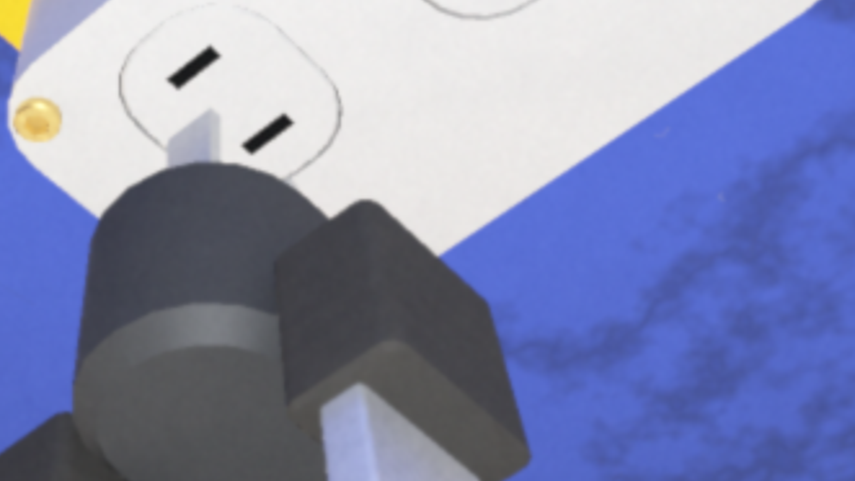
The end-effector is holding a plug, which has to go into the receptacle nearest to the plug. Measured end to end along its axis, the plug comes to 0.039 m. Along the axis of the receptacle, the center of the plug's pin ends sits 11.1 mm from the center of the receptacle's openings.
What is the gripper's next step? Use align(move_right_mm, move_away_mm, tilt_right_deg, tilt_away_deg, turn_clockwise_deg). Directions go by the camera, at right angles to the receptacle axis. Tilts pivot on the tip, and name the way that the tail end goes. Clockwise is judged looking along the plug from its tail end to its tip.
align(0.0, 0.0, 1, 0, 0)

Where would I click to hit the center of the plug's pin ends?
(233, 160)

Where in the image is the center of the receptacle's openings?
(231, 101)

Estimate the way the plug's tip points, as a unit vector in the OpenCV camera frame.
[0.00, -0.49, 0.87]

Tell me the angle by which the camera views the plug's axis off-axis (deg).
38 degrees

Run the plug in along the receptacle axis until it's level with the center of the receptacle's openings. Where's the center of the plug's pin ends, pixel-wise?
(231, 101)
